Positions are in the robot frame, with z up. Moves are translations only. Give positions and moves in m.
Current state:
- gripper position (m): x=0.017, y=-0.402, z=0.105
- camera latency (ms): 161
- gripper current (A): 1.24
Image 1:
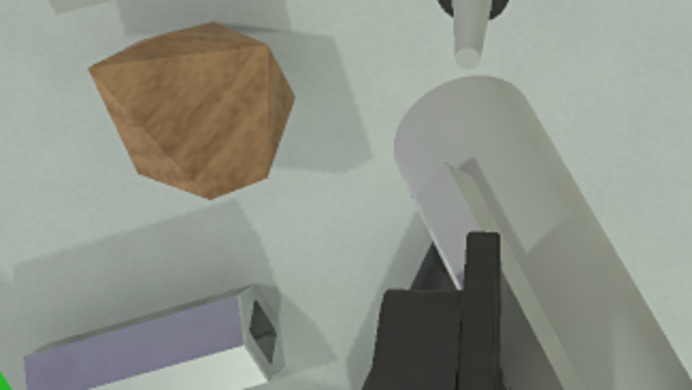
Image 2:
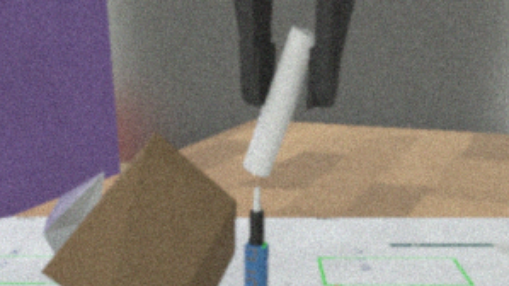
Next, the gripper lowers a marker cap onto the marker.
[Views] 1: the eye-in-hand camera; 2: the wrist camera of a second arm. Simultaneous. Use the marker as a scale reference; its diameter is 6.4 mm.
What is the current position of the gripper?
x=0.017, y=-0.402, z=0.105
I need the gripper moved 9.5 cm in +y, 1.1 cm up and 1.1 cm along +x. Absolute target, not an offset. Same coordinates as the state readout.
x=0.028, y=-0.307, z=0.116
